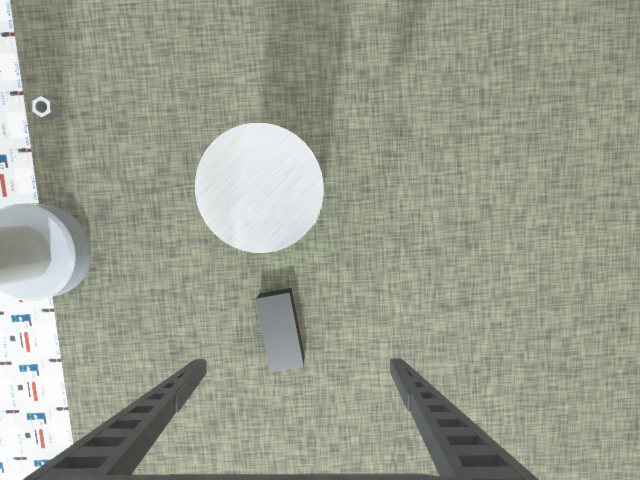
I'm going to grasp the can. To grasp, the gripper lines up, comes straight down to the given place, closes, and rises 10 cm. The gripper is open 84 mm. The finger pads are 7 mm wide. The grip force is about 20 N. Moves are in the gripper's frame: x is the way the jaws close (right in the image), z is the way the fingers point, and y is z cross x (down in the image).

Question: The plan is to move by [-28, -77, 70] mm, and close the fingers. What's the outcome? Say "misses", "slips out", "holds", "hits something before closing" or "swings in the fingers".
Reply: holds

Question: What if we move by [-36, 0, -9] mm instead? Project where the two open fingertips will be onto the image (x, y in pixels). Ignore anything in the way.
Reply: [112, 378] and [310, 377]

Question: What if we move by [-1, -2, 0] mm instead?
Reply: [204, 361] and [388, 360]

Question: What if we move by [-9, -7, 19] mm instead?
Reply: [203, 334] and [363, 333]

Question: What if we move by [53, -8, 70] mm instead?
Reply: [321, 300] and [438, 300]

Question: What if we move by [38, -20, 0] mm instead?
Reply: [288, 324] and [474, 323]

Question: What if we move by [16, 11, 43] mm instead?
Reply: [261, 345] and [396, 344]

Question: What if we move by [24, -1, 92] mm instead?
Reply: [284, 301] and [389, 300]

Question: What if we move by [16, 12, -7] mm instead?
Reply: [236, 402] and [429, 402]
